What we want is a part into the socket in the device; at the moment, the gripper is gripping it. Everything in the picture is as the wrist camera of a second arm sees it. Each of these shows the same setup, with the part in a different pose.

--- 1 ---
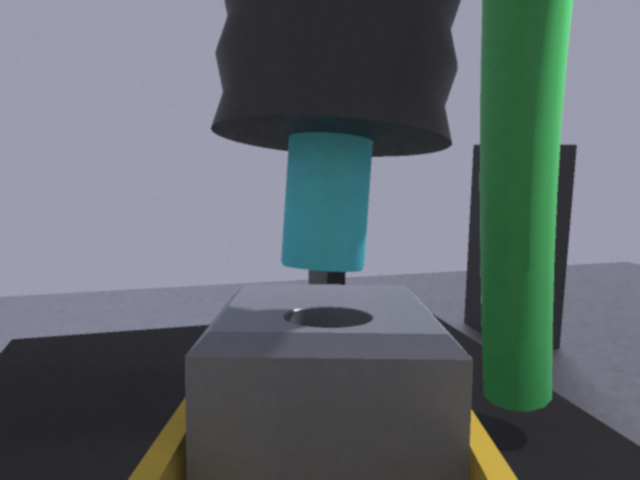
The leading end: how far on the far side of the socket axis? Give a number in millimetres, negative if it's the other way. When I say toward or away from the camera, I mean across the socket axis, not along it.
1
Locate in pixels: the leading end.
(322, 267)

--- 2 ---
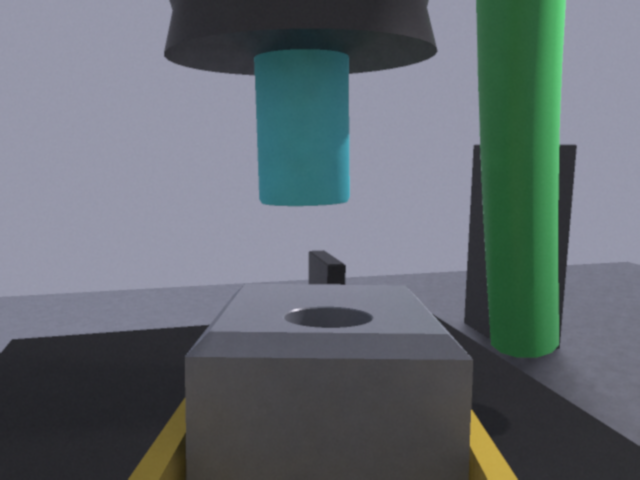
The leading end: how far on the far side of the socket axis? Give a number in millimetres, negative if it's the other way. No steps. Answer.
-2
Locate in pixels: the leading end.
(304, 202)

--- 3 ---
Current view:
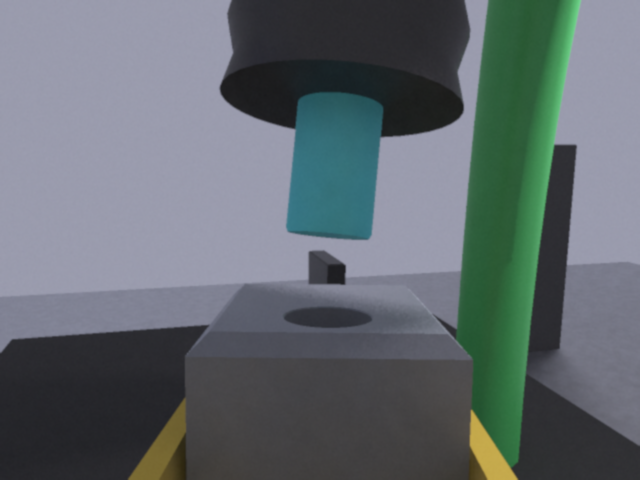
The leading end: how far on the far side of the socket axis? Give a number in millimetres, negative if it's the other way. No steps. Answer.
0
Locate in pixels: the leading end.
(328, 235)

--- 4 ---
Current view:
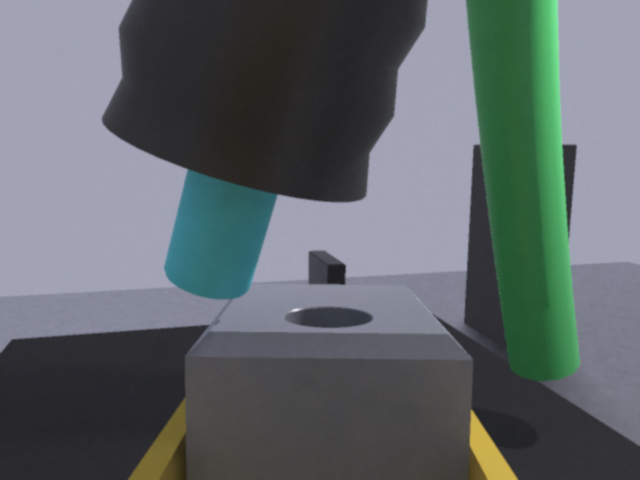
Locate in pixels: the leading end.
(207, 279)

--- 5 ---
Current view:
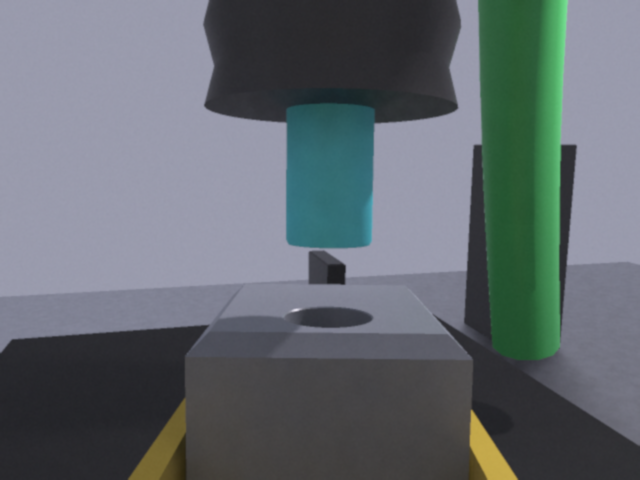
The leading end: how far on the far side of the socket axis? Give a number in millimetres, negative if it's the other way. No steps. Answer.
0
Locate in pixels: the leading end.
(328, 243)

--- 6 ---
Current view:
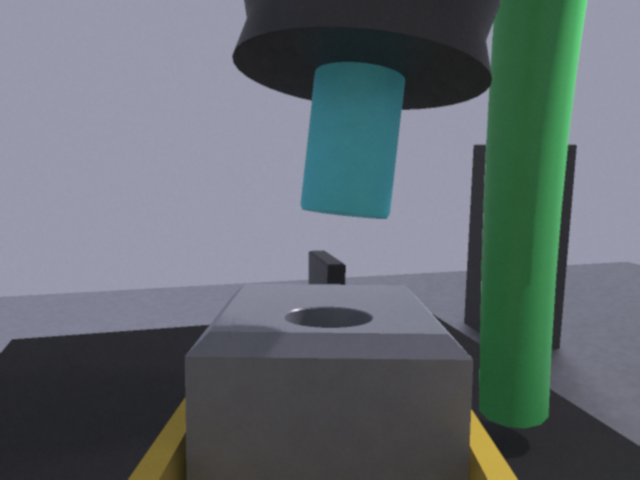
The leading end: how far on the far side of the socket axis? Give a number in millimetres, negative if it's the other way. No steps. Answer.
-2
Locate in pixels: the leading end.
(344, 214)

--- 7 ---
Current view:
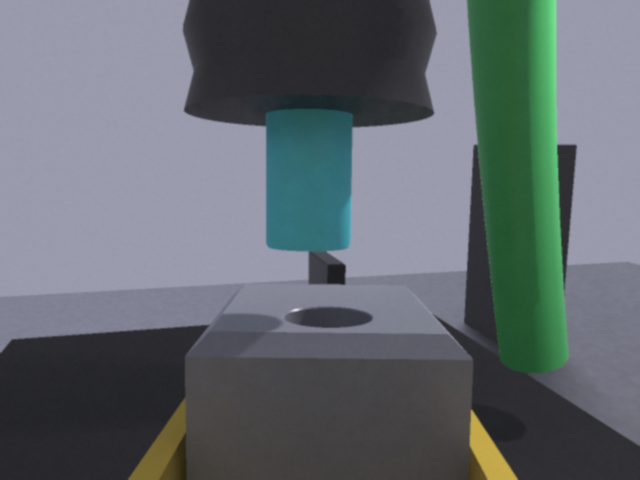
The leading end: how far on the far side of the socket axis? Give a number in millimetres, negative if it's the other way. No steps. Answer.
1
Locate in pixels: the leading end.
(308, 246)

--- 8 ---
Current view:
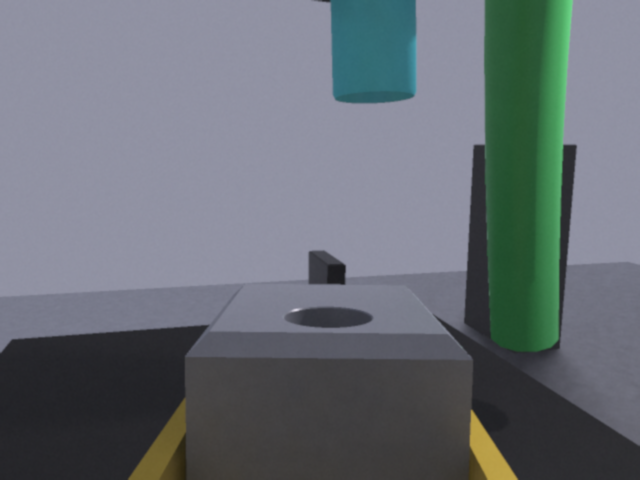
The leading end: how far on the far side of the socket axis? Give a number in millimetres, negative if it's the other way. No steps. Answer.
4
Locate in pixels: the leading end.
(374, 97)
